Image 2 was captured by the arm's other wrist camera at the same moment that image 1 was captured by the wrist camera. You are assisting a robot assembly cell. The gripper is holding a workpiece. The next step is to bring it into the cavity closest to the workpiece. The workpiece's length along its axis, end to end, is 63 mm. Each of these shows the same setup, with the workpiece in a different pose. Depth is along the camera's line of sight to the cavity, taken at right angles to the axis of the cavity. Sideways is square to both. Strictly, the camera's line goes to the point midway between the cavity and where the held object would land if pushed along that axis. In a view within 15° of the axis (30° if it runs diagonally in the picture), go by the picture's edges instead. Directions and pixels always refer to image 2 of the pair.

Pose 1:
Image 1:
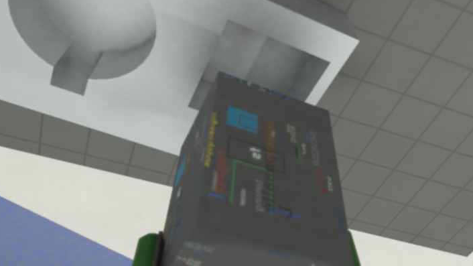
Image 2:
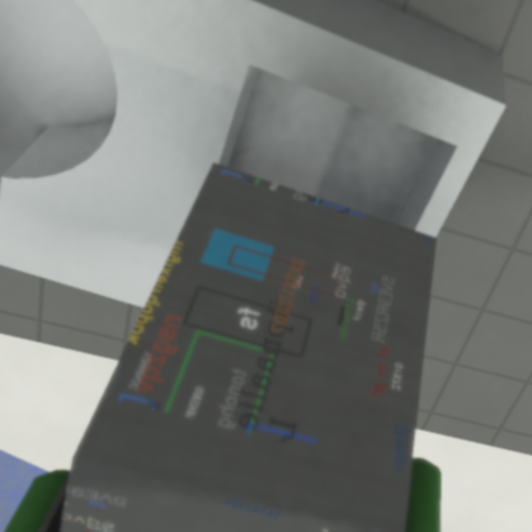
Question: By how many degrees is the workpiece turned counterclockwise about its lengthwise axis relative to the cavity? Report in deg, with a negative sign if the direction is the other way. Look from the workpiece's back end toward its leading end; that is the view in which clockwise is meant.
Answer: 1

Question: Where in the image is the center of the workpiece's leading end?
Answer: (299,273)

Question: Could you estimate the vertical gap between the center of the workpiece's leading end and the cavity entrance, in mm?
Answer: 21.7

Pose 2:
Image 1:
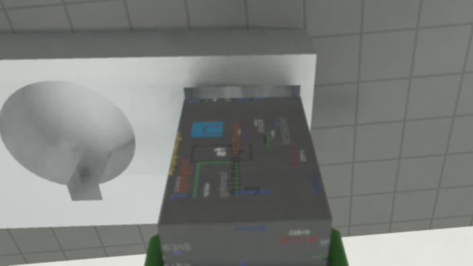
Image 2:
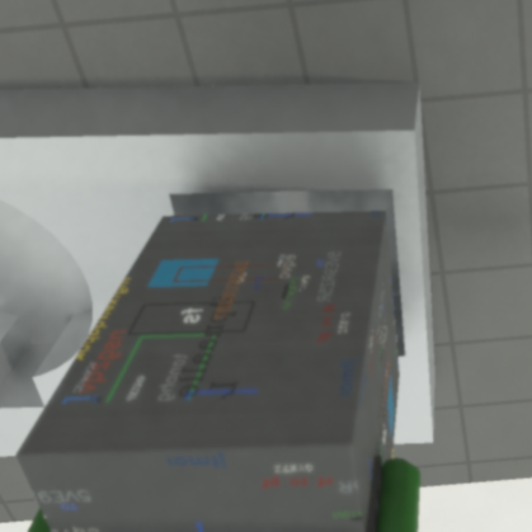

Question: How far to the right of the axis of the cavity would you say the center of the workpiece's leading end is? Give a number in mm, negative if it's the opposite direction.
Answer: 0.0

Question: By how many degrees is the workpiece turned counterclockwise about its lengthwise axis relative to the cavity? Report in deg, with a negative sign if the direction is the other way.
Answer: 0

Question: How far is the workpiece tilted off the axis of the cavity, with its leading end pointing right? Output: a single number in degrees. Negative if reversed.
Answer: 0

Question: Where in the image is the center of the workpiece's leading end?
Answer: (290,300)

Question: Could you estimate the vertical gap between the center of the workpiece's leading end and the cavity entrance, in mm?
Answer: 7.2
